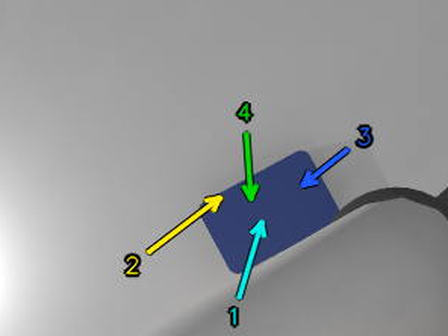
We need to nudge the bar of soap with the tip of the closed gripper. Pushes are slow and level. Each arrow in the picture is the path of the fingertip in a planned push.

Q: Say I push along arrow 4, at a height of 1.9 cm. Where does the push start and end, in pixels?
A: From (246, 133) to (250, 198)

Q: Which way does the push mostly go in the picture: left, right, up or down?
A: down

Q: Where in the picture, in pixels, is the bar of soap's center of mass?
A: (270, 211)

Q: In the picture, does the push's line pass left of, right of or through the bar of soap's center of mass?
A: Left of it

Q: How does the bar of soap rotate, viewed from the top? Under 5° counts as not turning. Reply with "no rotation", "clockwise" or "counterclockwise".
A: counterclockwise
